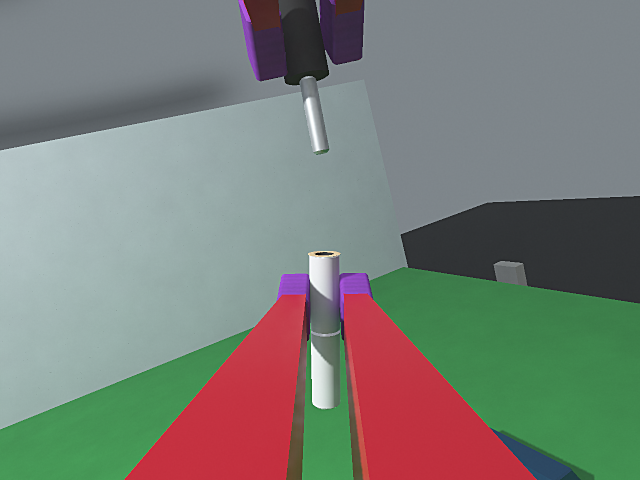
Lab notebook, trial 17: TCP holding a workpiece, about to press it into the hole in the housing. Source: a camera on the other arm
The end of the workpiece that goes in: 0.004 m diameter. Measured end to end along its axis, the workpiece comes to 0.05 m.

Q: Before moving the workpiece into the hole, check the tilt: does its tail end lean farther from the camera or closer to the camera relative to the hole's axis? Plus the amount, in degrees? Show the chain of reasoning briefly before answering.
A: If it were straight, the workpiece would be seen about 92° from end-on
It's seen about 96° from end-on
Its tail end leans 96 - 92 = 4° farther from the camera, so its tip points closer to the camera
Answer: farther, 4°
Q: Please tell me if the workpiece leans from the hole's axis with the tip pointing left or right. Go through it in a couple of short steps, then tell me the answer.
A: Tip at [321, 153]
30 mm back along its center line: [297, 26]
If it were straight, that would be at [319, 20]
The difference has a component of 22.9 px left
At about 4.31 px/mm, that's 22.9 / 4.31 = 5.3 mm
Its tail end leans asin(5.3 / 30) = 10° that way, so its tip points right
Answer: right
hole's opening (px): [324, 253]
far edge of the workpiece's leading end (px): [321, 154]
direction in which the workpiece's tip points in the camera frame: [0.19, 0.98, 0.07]
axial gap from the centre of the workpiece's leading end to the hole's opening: 24.1 mm
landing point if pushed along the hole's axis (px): [323, 252]
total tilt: 11°
